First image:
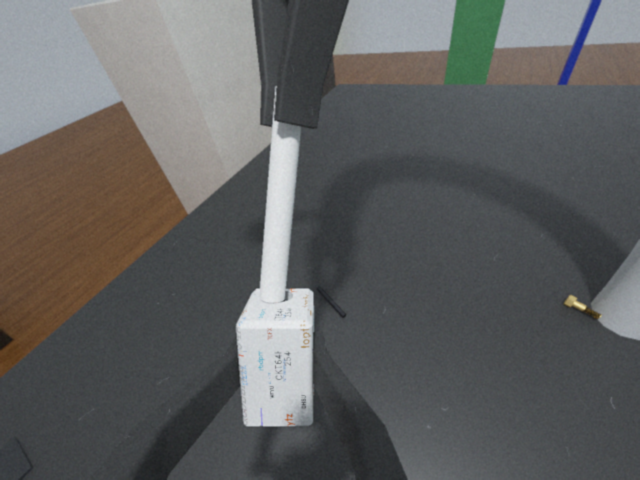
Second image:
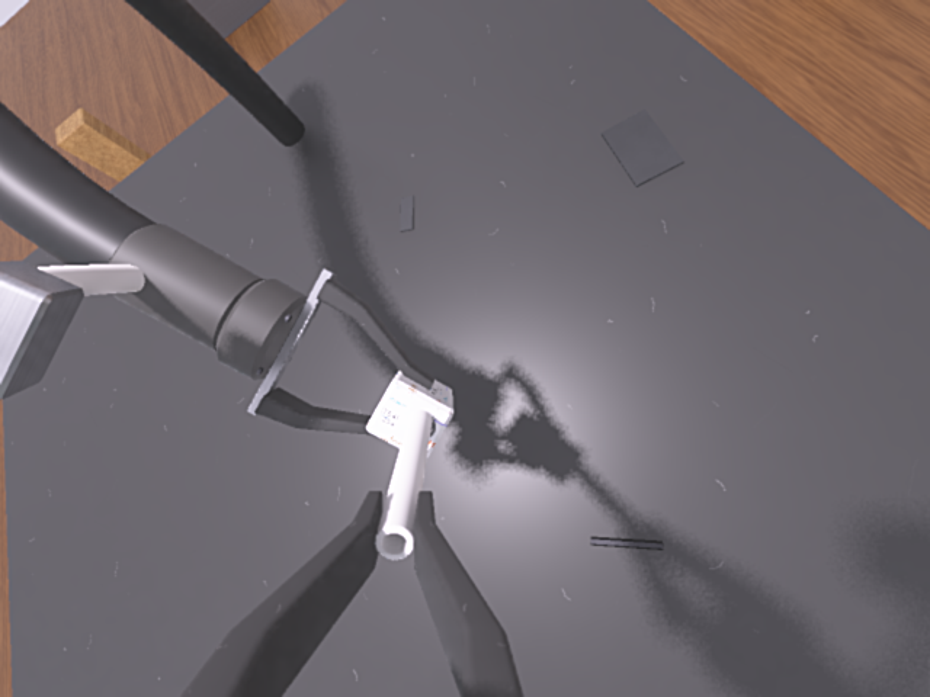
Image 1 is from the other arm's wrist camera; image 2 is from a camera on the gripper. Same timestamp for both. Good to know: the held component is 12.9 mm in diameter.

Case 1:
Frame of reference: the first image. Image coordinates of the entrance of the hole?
[279, 296]

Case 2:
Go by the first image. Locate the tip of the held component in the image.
[272, 297]

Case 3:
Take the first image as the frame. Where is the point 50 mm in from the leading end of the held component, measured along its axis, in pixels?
[280, 201]

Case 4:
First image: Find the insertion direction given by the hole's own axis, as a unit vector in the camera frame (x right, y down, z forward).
[0.00, 0.97, 0.25]

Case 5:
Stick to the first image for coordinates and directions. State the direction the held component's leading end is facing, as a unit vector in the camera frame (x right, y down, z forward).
[-0.12, 0.97, 0.21]

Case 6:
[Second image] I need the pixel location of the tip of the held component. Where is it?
[420, 420]

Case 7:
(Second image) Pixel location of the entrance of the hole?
[422, 427]

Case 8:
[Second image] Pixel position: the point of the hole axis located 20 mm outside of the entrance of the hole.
[420, 438]

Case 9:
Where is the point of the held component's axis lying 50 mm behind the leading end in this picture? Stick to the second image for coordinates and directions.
[411, 465]

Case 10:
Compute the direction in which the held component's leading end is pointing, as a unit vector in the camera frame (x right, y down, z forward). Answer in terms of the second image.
[-0.02, -0.24, 0.97]

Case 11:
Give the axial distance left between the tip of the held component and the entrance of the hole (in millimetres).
0.9 mm

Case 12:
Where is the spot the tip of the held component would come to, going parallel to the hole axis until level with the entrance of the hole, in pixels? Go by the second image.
[420, 419]

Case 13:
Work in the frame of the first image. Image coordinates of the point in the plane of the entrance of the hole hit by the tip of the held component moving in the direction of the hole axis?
[272, 298]

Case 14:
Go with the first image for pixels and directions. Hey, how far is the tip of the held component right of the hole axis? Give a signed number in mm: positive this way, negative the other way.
-3.6

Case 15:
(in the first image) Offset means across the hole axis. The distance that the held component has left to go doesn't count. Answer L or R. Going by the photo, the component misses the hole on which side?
L

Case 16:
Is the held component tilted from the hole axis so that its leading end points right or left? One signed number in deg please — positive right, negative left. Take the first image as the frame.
-7

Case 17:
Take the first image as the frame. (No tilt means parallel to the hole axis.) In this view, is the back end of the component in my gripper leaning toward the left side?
No

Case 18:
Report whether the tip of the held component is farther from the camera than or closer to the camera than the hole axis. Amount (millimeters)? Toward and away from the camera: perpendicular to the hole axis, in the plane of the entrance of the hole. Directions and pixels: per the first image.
Closer, 2.5 mm

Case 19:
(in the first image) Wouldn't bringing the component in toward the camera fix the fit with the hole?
No

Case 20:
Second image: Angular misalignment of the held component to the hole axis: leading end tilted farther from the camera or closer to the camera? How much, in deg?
Closer, 7 degrees
